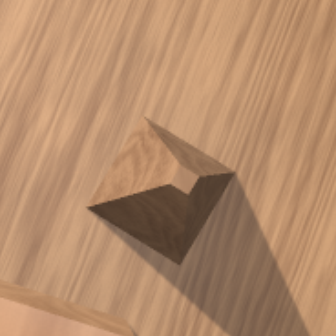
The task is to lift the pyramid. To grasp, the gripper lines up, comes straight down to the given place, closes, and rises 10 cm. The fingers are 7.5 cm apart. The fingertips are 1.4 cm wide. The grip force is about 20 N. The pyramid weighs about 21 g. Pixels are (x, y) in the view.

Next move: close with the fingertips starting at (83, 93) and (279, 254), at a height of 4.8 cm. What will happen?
It's held firmly, and lifts cleanly.
